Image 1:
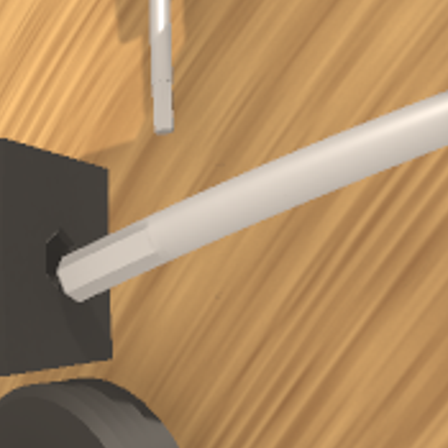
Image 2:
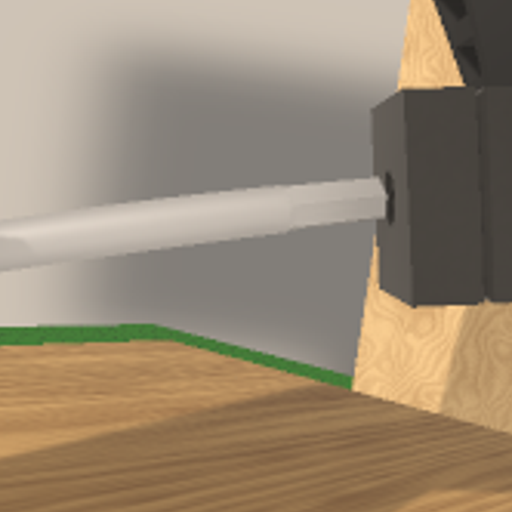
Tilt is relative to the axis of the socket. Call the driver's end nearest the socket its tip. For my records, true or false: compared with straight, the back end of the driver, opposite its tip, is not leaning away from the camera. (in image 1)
False

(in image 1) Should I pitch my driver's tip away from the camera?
Yes.

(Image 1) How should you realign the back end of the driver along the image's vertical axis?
Tilt it down

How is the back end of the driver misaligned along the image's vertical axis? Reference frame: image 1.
Tilted up

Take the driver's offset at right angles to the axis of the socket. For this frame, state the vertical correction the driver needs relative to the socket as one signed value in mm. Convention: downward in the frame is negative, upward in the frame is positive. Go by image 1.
+2.0 mm

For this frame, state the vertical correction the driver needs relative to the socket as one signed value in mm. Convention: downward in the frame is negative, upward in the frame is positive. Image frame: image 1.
+2.0 mm

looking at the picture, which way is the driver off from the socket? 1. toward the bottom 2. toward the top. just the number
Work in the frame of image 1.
1

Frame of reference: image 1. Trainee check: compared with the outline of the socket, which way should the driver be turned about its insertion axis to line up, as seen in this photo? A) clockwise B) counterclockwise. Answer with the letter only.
A

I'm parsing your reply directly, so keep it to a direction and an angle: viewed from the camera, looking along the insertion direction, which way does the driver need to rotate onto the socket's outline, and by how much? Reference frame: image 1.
clockwise 8°
